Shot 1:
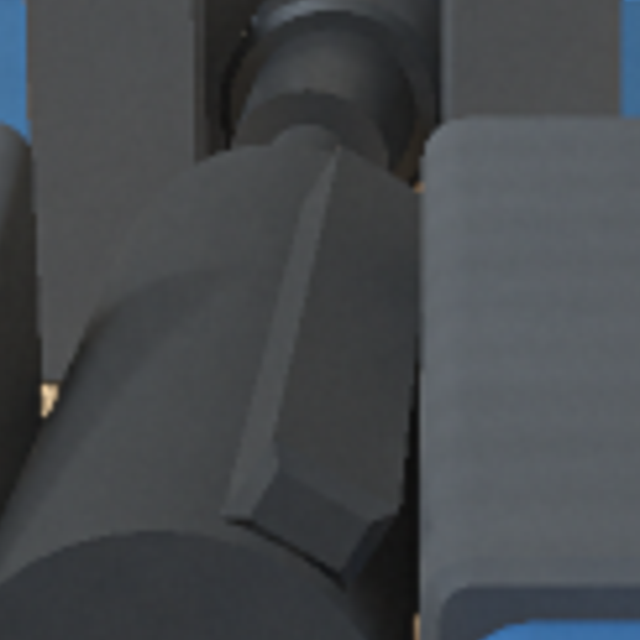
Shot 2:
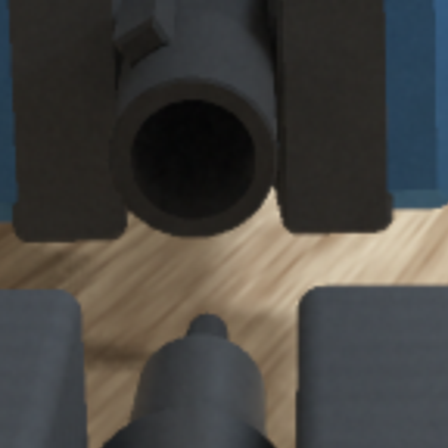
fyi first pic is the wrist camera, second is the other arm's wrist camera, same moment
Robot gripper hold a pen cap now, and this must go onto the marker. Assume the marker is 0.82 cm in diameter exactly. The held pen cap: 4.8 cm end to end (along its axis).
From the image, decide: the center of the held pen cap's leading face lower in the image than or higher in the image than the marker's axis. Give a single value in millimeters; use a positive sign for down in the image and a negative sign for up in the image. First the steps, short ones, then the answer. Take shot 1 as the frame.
Leading end at [278, 304], marker at [290, 211]
Gap along the axis ≈ 26.6 mm
Pushed straight on, it lands at [335, 159]
Its miss has a component of 52.9 px up in the image
Scale that way ≈ 22.53 px/mm
Offset = 52.9 / 22.53 = 2.3 mm
Answer: -2.3
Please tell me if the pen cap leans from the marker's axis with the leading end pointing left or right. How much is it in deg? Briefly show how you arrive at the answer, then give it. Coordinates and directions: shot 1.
Leading end at [278, 304]
30 mm back along its center line: [215, 550]
If it were straight, that would be at [182, 545]
The difference has a component of 32.4 px right
At about 34.24 px/mm, that's 32.4 / 34.24 = 0.9 mm
Its tail end leans asin(0.9 / 30) = 2° that way, so its leading end points left
Answer: left, 2 deg
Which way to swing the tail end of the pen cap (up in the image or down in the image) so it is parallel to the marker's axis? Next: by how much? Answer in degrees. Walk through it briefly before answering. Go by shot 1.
Leading end at [278, 304]
30 mm back along its center line: [215, 550]
If it were straight, that would be at [182, 545]
The difference has a component of 4.0 px down in the image
At about 32.82 px/mm, that's 4.0 / 32.82 = 0.1 mm
Its tail end leans asin(0.1 / 30) = 0° that way
Answer: 0 deg
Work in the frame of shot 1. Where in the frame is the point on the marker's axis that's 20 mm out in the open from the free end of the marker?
[243, 322]
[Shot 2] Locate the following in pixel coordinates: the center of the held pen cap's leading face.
[193, 159]
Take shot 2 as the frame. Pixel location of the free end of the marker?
[207, 331]
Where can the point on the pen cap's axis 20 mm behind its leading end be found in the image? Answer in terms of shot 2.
[196, 82]
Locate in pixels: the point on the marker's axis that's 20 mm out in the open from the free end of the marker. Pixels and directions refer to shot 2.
[219, 221]
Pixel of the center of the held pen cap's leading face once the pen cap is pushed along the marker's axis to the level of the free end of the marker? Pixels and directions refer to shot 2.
[173, 296]
